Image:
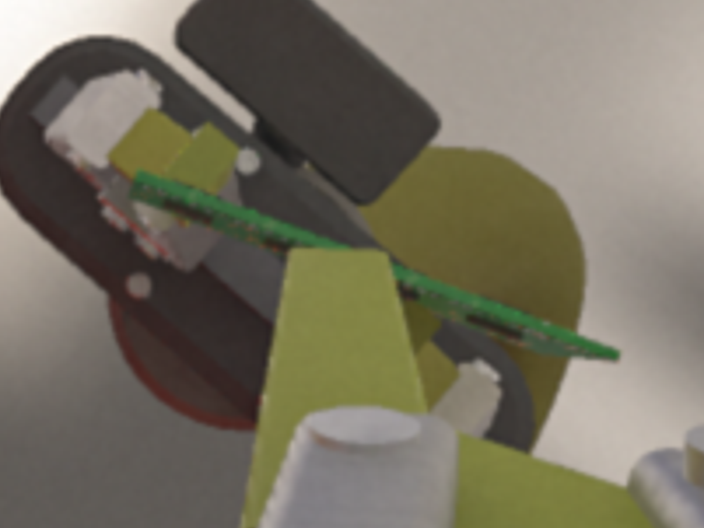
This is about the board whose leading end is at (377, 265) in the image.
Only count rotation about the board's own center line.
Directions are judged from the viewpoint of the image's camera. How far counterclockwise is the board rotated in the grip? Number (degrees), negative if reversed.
20
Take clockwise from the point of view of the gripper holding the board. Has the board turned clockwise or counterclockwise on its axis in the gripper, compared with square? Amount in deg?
20° clockwise
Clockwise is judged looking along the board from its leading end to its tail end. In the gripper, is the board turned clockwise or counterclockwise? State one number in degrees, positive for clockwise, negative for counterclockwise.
-20
